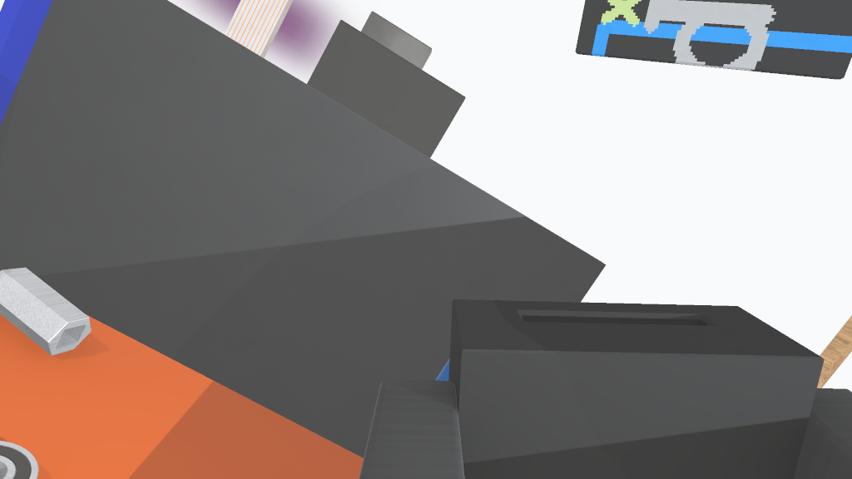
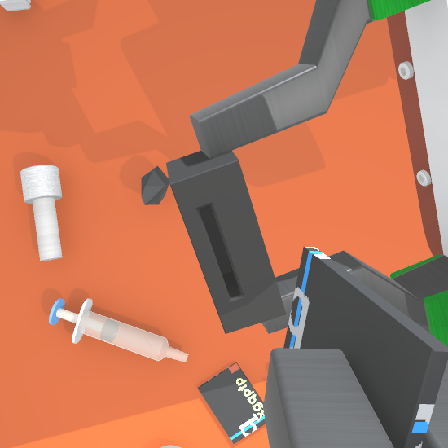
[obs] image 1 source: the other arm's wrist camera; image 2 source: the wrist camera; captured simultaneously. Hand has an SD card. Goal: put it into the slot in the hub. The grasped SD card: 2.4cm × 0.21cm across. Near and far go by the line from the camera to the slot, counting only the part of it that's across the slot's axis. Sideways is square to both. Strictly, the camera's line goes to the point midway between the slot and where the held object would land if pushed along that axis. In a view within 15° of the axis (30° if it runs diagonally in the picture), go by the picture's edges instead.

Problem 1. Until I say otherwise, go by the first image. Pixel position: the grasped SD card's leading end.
(696, 65)
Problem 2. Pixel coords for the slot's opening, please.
(615, 317)
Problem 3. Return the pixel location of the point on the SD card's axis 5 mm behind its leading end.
(711, 11)
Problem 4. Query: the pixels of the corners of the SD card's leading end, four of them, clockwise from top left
(574, 53), (843, 79), (837, 79), (578, 54)
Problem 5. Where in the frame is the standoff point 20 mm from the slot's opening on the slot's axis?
(636, 167)
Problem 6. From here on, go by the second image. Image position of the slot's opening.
(221, 254)
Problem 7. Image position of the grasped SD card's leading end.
(295, 313)
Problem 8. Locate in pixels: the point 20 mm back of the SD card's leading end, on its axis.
(355, 383)
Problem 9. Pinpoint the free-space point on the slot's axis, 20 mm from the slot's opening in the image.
(236, 299)
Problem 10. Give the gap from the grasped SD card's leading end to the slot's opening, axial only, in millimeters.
31.3
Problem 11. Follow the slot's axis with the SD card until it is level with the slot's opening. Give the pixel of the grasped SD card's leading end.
(255, 239)
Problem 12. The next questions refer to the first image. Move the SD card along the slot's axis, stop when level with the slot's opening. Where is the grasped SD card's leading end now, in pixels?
(651, 347)
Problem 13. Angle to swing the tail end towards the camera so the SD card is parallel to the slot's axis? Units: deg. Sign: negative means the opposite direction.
-5
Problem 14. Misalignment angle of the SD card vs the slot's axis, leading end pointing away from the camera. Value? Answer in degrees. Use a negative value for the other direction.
5
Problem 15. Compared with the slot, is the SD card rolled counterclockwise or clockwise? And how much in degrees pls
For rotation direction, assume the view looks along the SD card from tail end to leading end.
27° clockwise
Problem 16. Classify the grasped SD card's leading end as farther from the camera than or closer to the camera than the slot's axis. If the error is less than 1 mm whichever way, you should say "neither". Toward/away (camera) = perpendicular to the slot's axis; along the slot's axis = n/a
closer
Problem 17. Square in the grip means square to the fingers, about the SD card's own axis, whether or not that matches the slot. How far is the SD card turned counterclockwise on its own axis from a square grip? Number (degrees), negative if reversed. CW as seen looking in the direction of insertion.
-5
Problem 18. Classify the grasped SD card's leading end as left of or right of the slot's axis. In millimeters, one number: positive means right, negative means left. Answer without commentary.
4.6
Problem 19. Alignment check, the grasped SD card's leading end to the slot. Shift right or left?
left
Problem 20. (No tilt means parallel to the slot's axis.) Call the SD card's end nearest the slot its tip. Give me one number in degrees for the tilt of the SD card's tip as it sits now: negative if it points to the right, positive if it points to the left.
+6°
